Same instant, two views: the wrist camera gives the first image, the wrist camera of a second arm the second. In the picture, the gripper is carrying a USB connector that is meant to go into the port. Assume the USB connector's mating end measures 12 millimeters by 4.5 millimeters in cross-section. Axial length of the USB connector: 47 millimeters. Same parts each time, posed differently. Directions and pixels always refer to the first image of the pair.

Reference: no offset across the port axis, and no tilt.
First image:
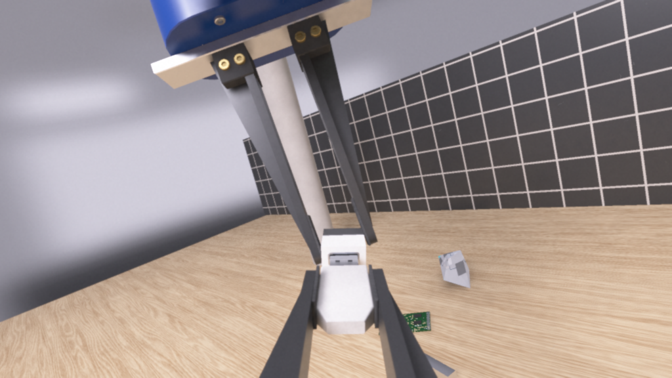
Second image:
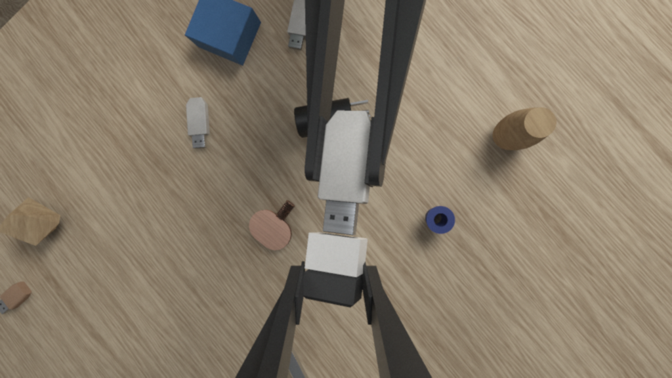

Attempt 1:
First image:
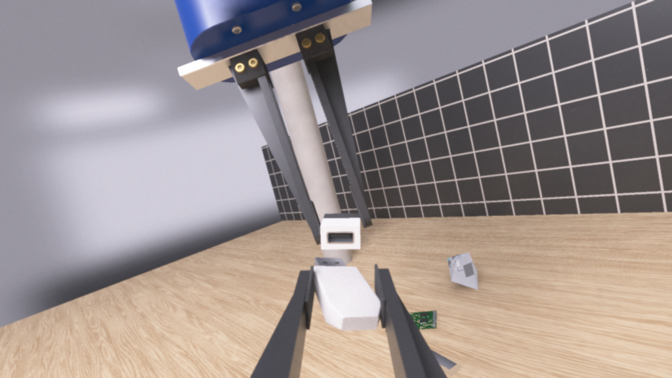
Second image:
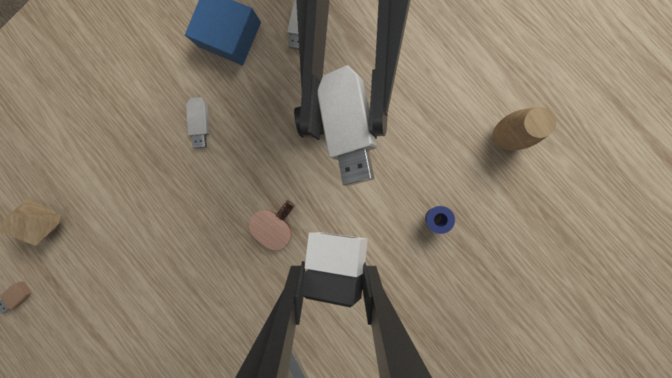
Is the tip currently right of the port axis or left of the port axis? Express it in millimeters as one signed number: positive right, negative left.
-3.8
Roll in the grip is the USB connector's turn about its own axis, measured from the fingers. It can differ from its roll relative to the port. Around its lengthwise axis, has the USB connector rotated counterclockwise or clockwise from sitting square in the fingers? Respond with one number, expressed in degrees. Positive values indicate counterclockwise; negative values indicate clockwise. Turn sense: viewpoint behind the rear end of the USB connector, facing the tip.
-9
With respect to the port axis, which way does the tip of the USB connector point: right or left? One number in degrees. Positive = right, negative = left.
-17
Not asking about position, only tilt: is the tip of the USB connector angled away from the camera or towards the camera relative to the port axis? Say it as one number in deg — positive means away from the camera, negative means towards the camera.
3
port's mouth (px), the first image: (340, 237)
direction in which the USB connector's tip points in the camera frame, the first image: [-0.23, -0.20, 0.95]
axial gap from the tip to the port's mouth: 21.0 mm

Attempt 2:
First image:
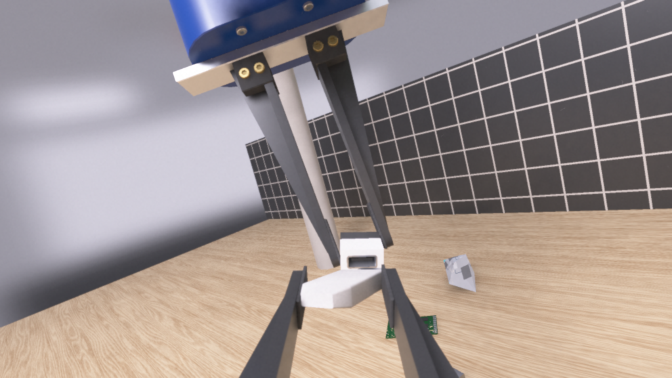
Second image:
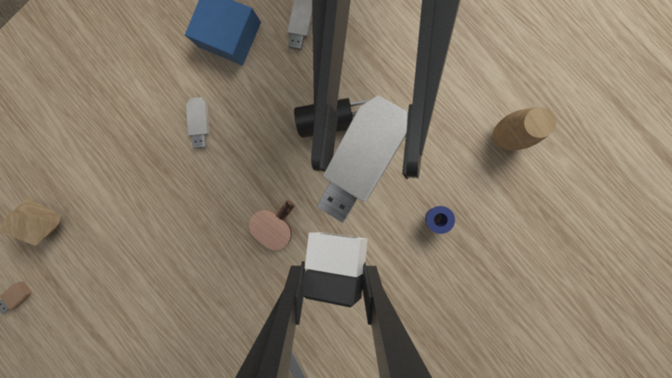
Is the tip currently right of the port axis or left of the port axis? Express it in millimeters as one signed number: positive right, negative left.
4.3
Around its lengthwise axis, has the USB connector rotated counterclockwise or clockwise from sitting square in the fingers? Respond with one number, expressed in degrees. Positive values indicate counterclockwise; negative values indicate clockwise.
3
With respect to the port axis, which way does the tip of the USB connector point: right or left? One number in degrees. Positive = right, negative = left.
25
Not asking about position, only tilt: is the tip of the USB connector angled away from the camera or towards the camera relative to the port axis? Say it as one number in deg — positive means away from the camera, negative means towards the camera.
20
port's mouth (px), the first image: (362, 261)
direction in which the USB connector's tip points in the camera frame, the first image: [0.49, 0.04, 0.87]
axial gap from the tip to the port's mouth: 7.9 mm

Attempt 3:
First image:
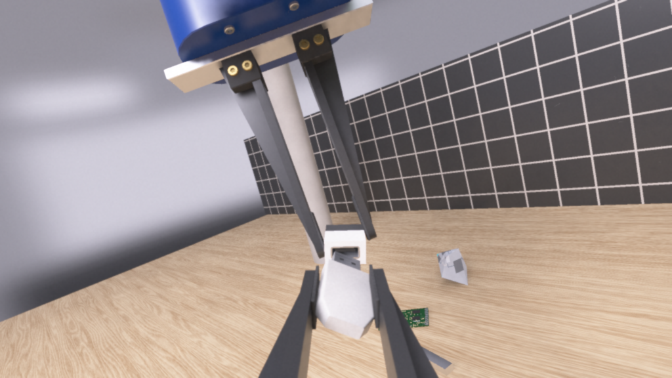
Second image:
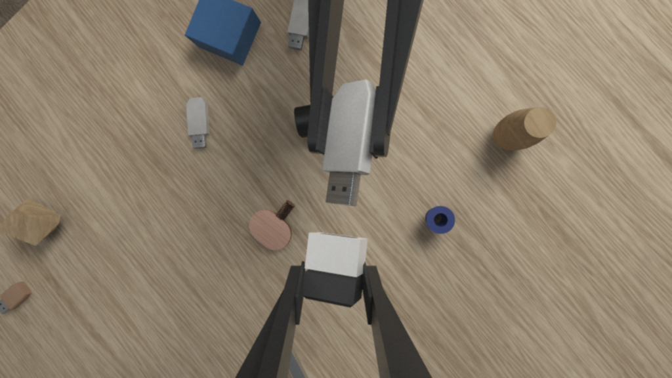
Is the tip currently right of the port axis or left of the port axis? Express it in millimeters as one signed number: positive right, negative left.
0.1
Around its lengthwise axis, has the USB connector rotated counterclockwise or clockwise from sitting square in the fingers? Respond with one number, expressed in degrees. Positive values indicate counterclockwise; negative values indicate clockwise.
-23
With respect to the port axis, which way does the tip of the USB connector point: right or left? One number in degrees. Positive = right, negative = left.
2
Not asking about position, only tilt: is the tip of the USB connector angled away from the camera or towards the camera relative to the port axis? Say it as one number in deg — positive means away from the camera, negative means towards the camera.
0
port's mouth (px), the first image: (345, 252)
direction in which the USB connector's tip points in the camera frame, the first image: [0.05, -0.24, 0.97]
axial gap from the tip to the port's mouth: 11.7 mm
